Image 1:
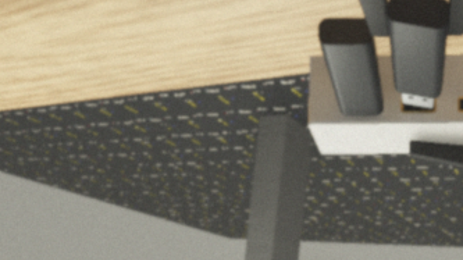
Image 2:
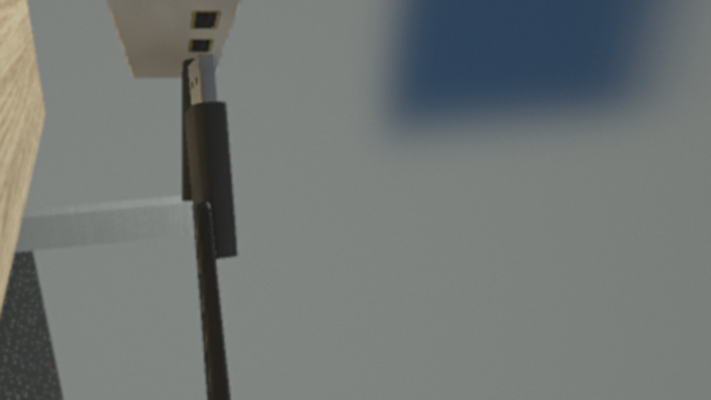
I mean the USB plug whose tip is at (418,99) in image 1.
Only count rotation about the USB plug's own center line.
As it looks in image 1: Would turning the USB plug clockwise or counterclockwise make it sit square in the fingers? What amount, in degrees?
counterclockwise, 10°
